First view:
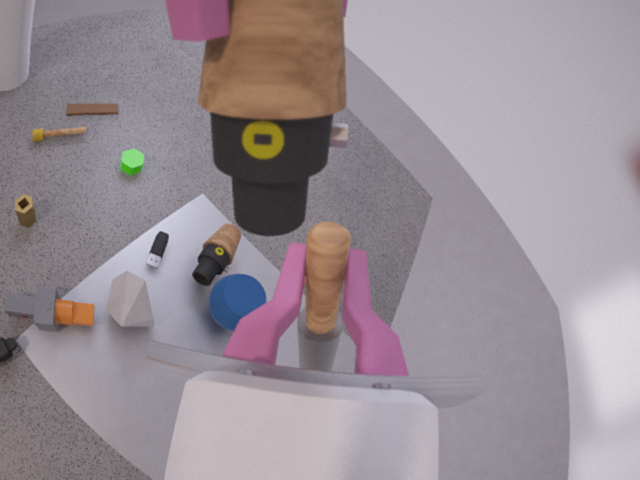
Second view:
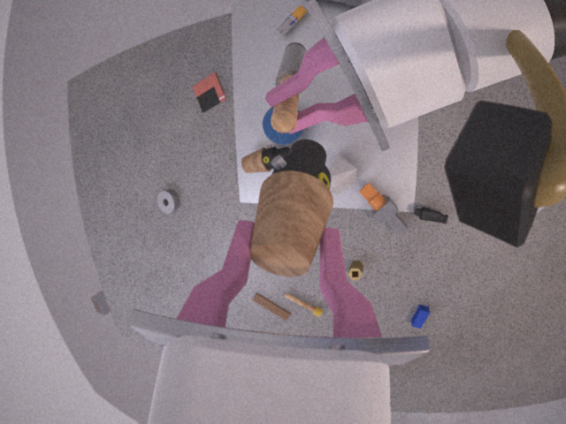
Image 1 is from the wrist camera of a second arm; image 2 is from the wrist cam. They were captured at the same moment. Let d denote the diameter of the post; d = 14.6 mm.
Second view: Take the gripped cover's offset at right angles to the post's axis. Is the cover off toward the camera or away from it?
away
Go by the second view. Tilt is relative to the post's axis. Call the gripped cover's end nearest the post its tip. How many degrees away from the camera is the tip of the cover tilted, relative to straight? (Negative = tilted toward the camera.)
-3°
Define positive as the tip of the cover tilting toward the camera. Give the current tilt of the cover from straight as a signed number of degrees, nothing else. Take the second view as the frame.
3
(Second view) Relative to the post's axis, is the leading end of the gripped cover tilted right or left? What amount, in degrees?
right, 8°
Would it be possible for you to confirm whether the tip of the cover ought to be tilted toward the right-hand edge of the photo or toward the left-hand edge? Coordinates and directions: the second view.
It ought to be tilted toward the left-hand edge.
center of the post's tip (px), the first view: (329, 233)
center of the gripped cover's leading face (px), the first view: (269, 214)
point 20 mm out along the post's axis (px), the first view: (333, 185)
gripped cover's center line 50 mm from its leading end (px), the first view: (276, 30)
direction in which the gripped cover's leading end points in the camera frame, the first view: [-0.10, 0.76, 0.64]
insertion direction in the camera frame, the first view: [-0.04, 0.67, 0.74]
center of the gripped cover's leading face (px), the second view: (308, 154)
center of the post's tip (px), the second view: (283, 123)
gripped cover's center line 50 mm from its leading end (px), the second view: (289, 226)
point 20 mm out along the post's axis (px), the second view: (280, 143)
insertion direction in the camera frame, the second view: [0.08, -0.74, 0.66]
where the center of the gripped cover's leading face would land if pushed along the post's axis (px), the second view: (308, 141)
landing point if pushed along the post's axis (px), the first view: (272, 242)
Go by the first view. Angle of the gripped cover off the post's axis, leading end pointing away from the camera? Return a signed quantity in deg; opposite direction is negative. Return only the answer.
-8
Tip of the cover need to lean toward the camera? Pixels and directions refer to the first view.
No
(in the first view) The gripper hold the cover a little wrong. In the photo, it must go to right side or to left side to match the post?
Right side
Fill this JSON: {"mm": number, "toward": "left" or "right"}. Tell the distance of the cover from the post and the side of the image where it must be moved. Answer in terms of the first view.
{"mm": 18.1, "toward": "right"}
